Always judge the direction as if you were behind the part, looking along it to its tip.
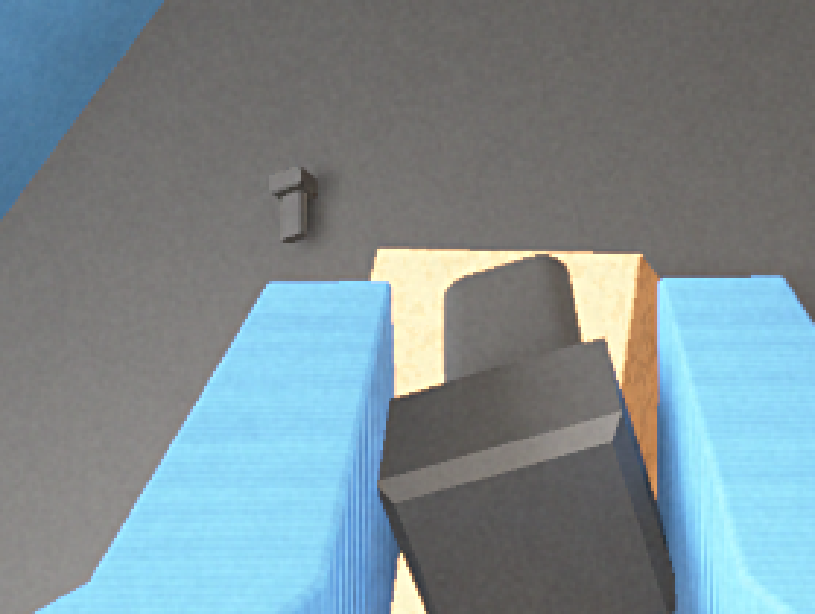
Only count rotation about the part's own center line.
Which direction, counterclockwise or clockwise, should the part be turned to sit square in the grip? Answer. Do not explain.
clockwise
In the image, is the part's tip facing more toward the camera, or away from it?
away
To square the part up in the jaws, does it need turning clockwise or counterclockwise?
clockwise
